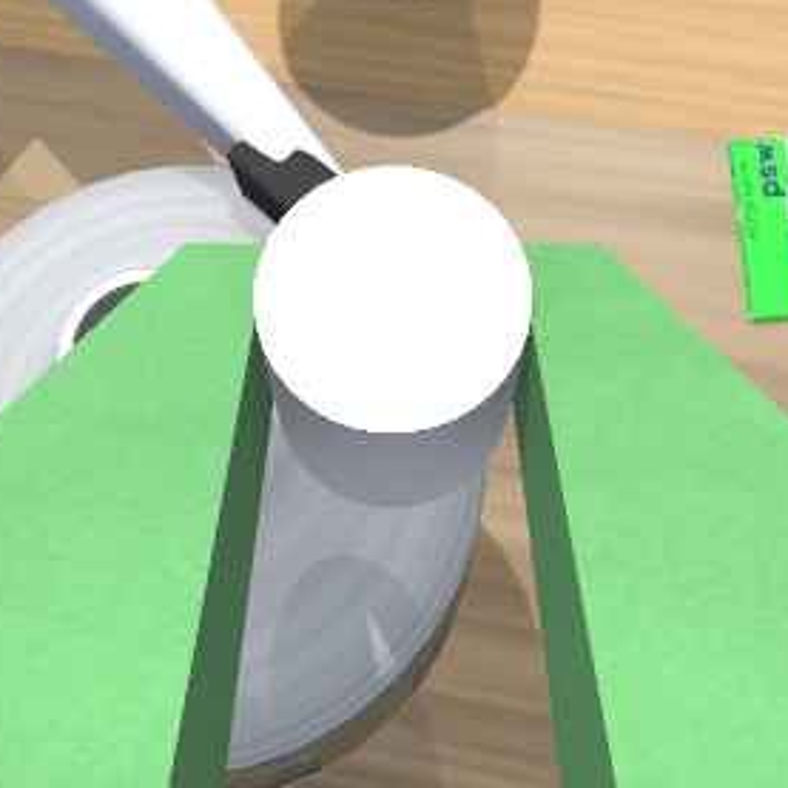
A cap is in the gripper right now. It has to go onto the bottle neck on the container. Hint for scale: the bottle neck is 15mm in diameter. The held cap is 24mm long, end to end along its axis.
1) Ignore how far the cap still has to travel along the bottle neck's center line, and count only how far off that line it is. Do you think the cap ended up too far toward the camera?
Yes
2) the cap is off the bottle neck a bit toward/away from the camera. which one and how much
toward, 9 mm
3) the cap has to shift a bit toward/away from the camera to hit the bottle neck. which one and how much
away, 9 mm
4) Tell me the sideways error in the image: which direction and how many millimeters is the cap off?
Right, 20 mm
